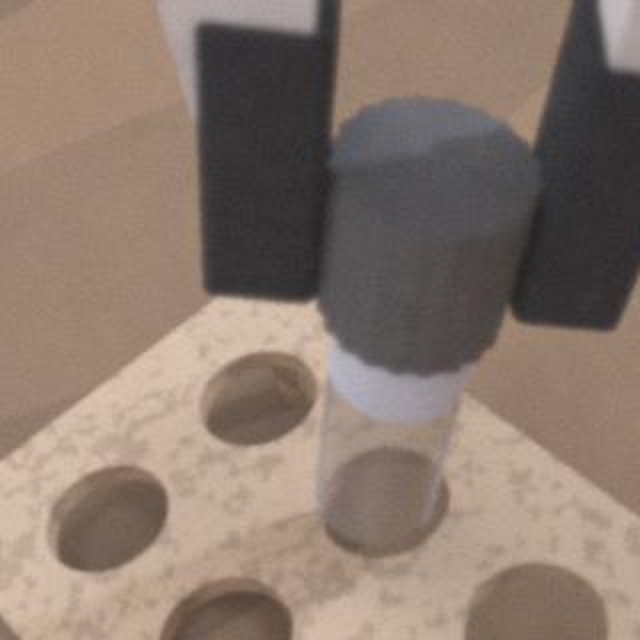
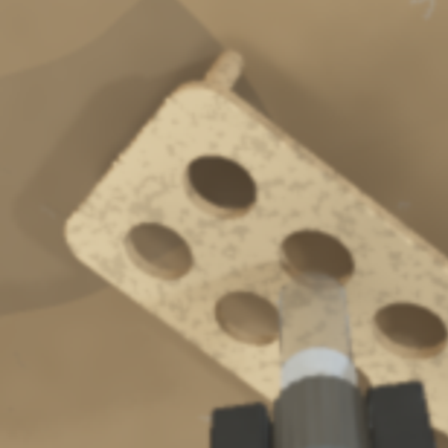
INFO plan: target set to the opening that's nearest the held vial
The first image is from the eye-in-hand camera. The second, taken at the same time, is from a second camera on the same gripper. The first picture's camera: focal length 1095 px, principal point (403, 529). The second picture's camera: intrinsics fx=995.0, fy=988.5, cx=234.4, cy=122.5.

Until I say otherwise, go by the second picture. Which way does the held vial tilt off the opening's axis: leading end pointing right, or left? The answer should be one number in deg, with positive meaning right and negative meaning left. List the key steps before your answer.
Leading end at (312, 296)
30 mm back along its center line: (321, 422)
If it were straight, that would be at (266, 424)
The difference has a component of 50.9 px right
At about 6.61 px/mm, that's 50.9 / 6.61 = 7.7 mm
Its back end leans asin(7.7 / 30) = 15° that way, so its leading end points left
So: -15

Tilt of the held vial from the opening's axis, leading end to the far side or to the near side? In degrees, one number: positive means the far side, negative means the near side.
7

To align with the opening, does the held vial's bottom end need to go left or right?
Left

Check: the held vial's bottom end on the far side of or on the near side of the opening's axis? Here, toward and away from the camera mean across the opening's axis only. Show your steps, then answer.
The second picture: leading end at (312, 296), opening at (315, 260)
The first picture: leading end at (373, 498), opening at (383, 500)
Let g be the gap along the axis, d the offset away from the second picture's camera, and s the offset to the right in the second picture
s ≈ 1.6 mm
In the second picture it looks 6.3 mm out along the axis: 0.67 g + 0.74 d = 6.3
In the first picture it looks 0.5 mm out along the axis: 0.58 g - 0.62 d - 0.52 s = 0.5
Solving: g = 5.8 mm, d = 3.3 mm
So: Far side
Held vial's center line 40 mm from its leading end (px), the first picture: (433, 180)
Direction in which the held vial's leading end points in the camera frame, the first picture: [-0.13, 0.54, 0.83]
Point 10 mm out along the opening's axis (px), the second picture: (302, 296)
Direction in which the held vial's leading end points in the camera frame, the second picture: [0.02, -0.49, 0.87]
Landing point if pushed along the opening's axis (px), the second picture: (319, 275)
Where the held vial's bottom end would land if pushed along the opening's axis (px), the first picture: (383, 529)
